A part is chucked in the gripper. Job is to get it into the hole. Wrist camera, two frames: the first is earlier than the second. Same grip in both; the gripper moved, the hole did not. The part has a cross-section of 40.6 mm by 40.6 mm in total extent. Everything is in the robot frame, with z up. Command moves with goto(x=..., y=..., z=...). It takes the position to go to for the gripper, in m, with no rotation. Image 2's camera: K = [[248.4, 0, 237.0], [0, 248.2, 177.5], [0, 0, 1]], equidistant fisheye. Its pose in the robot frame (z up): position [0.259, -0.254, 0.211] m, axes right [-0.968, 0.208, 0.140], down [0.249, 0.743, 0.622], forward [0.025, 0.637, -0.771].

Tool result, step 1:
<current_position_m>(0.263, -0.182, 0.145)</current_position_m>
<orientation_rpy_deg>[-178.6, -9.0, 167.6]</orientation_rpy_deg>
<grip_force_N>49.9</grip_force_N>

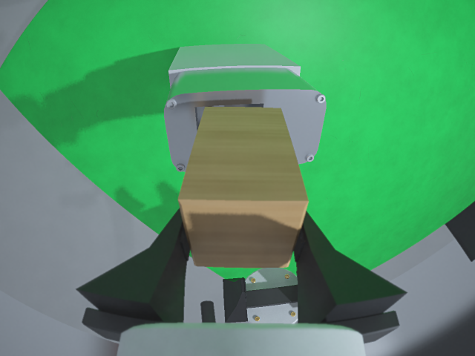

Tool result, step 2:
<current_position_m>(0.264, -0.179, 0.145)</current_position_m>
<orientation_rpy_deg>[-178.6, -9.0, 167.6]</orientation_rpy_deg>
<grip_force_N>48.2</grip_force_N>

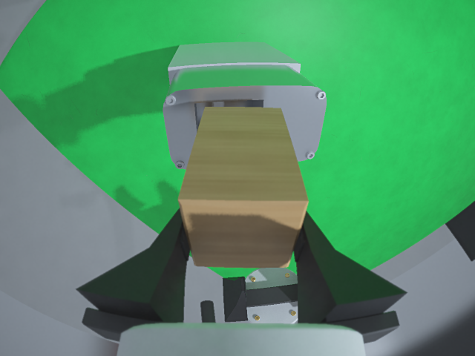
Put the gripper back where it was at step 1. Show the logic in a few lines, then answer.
Now at (0.264, -0.179, 0.145)
Move by (-0.001, -0.003, 0.000)
x: 0.264 - 0.001 = 0.263
y: -0.179 - 0.003 = -0.182
z: 0.145 + 0.000 = 0.145
Answer: goto(x=0.263, y=-0.182, z=0.145)
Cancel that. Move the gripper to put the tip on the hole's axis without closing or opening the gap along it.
goto(x=0.270, y=-0.178, z=0.145)
